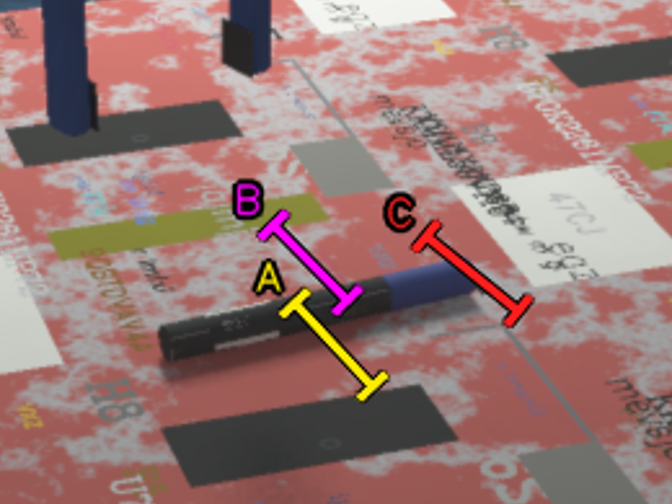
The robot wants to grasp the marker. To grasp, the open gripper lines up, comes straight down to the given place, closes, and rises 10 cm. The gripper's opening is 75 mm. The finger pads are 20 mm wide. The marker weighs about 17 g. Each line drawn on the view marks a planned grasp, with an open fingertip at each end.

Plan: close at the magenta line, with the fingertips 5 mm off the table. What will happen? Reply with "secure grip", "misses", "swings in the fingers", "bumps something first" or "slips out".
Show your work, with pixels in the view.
Open fingertips: [273, 225] and [347, 300]
Way in: a finger hits the marker at [363, 282].
Answer: bumps something first
